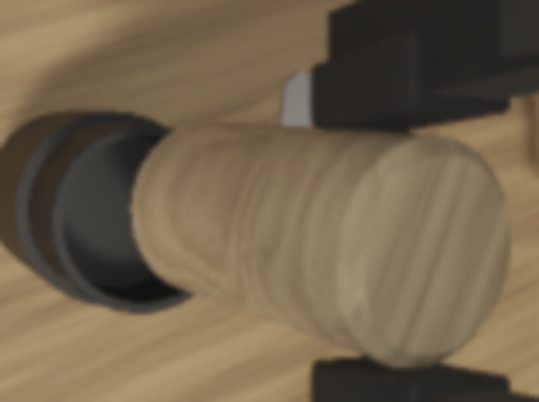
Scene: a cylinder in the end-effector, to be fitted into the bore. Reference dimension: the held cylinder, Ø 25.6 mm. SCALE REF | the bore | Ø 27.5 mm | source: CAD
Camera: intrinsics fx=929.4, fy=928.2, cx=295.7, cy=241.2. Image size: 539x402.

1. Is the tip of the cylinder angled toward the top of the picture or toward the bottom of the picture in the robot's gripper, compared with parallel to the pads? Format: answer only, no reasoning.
up

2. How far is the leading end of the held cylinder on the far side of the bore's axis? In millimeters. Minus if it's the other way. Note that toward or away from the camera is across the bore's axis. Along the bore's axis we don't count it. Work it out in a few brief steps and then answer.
Tip at [203, 205], bore at [147, 220]
Gap along the axis ≈ 12.9 mm
Pushed straight in, it lands at [175, 198]
Its miss has a component of 20.5 px to the far side
Scale that way ≈ 5.86 px/mm
Offset = 20.5 / 5.86 = 3.5 mm
Answer: +3.5

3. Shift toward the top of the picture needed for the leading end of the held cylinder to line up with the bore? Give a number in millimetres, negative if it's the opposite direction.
-4.7

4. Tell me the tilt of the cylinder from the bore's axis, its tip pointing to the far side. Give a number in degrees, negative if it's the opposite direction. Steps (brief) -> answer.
If it were straight, the cylinder would be seen about 22° from end-on
It's seen about 30° from end-on
Its tail end leans 30 - 22 = 8° to the far side, so its tip points to the near side
Answer: -8
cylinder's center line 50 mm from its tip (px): [433, 254]
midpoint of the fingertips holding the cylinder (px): [355, 244]
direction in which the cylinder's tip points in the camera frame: [-0.58, -0.14, 0.81]
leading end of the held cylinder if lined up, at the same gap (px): [174, 229]
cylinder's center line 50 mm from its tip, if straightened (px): [380, 249]
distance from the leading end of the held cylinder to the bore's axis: 5.9 mm
